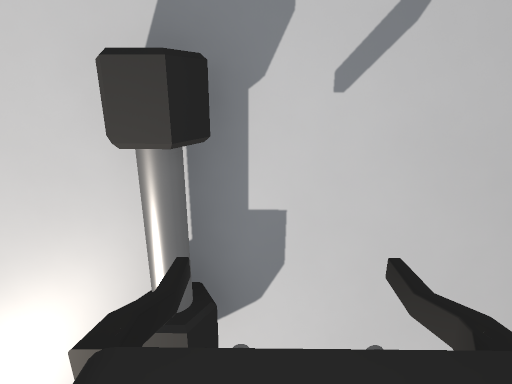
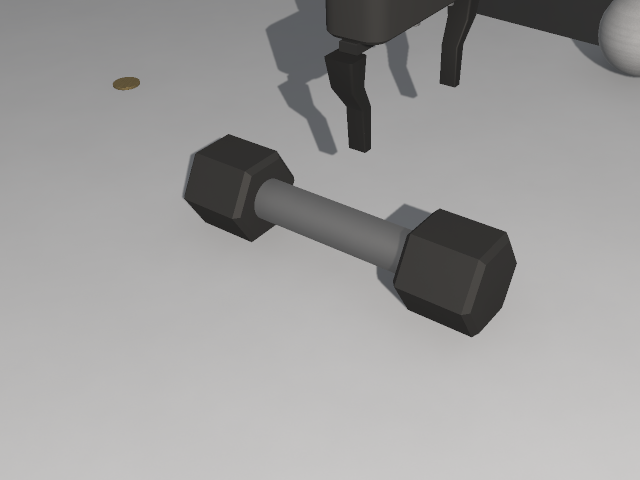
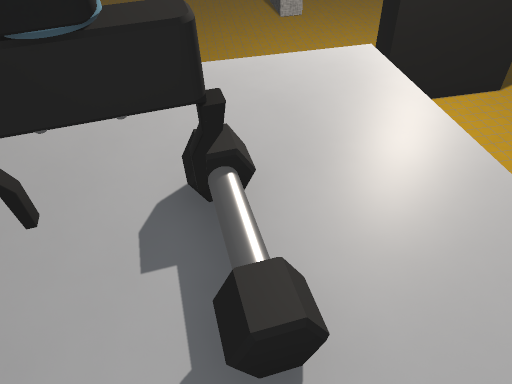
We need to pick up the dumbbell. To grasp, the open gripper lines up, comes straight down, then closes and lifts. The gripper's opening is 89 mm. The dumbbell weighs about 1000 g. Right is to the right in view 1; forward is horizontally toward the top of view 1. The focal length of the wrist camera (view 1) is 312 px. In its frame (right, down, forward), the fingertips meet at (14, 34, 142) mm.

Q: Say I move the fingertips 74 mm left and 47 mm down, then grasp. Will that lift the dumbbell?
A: Yes

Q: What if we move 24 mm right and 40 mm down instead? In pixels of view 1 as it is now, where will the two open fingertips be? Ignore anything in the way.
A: (247, 229) and (403, 230)
